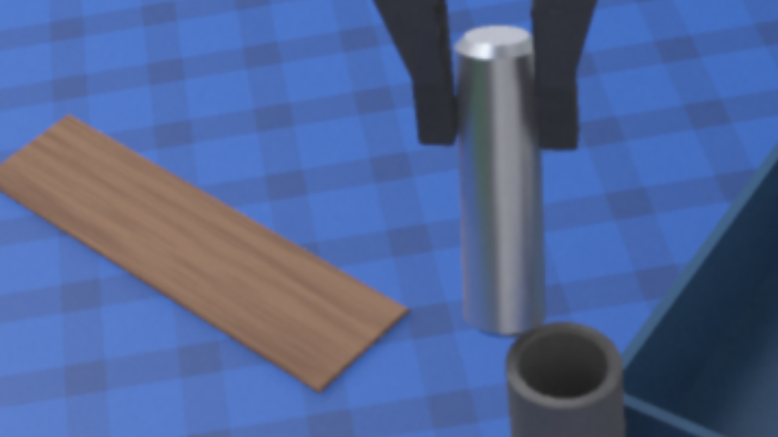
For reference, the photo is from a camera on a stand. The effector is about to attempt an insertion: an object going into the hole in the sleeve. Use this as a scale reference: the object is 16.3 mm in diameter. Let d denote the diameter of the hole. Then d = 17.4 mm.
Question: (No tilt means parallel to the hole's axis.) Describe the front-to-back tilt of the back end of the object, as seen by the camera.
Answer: Leaning away from the camera
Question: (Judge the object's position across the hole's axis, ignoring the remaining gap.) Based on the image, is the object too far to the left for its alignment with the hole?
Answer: Yes
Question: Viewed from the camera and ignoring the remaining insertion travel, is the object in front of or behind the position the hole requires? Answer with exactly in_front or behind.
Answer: behind
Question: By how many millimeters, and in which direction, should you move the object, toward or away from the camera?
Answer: 8.5 mm toward the camera
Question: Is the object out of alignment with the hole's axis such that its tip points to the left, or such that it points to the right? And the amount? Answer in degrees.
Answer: left, 2 deg
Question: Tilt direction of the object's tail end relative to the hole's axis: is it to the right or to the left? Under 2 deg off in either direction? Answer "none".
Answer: right
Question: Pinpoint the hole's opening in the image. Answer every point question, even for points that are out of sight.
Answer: [563, 362]
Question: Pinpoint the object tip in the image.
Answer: [505, 324]
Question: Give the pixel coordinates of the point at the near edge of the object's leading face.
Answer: [506, 338]
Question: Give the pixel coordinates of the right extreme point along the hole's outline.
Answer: [608, 361]
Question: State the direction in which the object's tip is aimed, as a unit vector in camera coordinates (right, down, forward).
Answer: [0.07, 0.97, 0.24]
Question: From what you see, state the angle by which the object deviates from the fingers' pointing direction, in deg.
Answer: 21 deg
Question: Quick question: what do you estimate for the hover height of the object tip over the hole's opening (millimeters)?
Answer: 2.4 mm
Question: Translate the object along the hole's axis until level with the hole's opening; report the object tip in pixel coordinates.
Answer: [506, 332]
